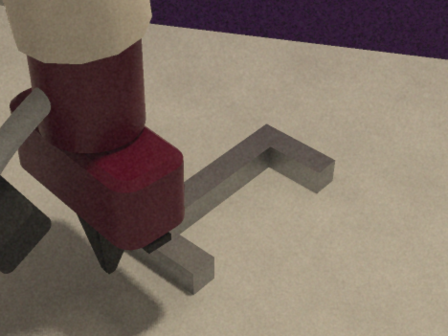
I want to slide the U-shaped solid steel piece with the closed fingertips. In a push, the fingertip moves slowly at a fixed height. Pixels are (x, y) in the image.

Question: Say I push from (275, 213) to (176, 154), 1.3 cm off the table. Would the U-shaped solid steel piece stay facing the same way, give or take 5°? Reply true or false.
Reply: false

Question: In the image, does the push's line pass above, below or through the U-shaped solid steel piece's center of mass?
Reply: Above it
